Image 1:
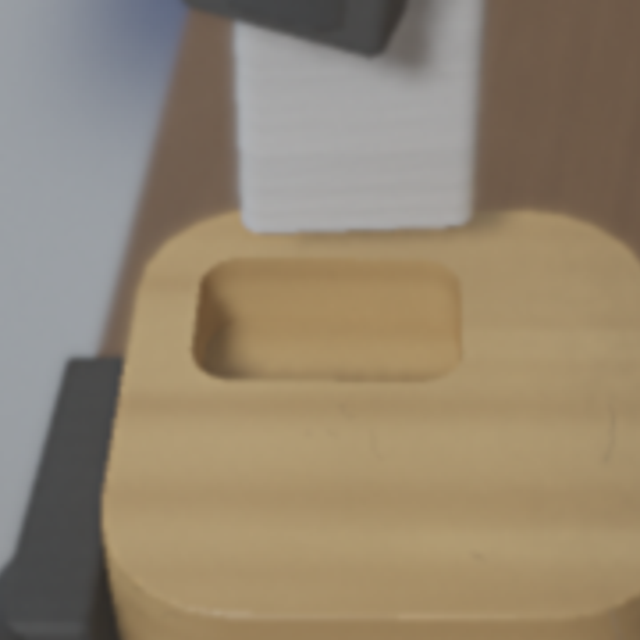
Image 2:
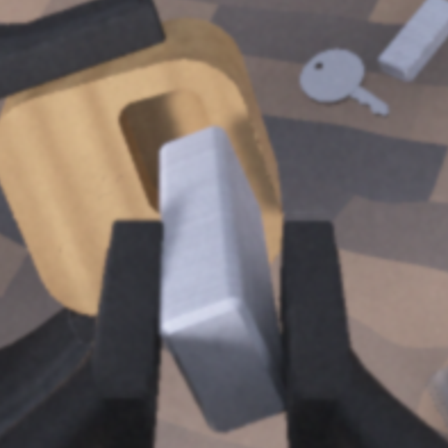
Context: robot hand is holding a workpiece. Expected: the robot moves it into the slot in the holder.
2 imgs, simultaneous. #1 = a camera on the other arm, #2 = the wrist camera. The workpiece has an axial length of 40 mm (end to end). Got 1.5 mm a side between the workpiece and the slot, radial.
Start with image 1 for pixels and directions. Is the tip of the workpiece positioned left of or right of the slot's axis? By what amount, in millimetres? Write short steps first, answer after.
Leading end at [355, 196], slot at [328, 317]
Gap along the axis ≈ 7.0 mm
Pushed straight in, it lands at [355, 271]
Its miss has a component of 28.0 px right
Scale that way ≈ 14.2 px/mm
Offset = 28.0 / 14.2 = 2.0 mm
Answer: 2.0 mm right
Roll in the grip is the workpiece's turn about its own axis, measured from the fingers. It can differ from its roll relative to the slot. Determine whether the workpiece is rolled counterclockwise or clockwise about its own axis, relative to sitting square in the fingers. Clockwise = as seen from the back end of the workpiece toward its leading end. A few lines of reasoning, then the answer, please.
Across its leading end, its midline runs from [253, 199] to [455, 192]
Square in the fingers, that would run from [260, 175] to [452, 217]
So it's rolled about 22° counterclockwise
Answer: counterclockwise
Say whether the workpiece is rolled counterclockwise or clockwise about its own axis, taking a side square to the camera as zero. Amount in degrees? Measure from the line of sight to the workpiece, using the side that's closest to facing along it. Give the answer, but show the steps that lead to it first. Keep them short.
Across its leading end, its midline runs from [253, 199] to [455, 192]
Square to the camera, that would run from [253, 195] to [456, 197]
So it's rolled about 4° counterclockwise
Answer: 4 degrees counterclockwise
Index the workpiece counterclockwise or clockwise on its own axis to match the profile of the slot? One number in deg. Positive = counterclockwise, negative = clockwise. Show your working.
Across its leading end, its midline runs from [253, 199] to [455, 192]
Matched to the slot, that would run from [253, 194] to [456, 198]
So it's rolled about 5° counterclockwise
Answer: -5
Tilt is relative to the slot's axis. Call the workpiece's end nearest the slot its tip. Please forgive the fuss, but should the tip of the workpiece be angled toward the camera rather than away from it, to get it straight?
No
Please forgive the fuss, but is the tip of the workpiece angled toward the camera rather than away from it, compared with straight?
Yes
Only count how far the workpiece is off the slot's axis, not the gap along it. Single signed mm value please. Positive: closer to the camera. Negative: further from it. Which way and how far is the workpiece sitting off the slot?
-4.6
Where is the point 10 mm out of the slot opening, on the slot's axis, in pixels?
[326, 208]
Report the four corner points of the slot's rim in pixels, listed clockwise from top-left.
[202, 257], [460, 259], [464, 382], [186, 380]
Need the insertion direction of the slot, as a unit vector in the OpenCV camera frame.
[-0.01, 0.77, 0.64]
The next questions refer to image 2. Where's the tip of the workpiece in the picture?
[211, 180]
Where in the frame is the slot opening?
[175, 153]
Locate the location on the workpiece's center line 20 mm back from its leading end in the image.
[218, 262]
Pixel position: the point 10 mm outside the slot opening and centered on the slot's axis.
[172, 188]
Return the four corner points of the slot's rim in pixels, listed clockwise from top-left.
[112, 107], [197, 83], [236, 198], [154, 220]
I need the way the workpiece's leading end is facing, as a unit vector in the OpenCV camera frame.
[-0.07, -0.40, 0.91]
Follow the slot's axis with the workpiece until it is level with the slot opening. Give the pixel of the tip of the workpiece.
[211, 155]
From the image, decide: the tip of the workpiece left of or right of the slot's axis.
right
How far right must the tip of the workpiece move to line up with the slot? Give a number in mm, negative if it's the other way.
-5.0
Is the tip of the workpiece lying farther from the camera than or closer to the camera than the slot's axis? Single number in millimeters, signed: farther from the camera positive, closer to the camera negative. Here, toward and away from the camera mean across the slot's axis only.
0.1
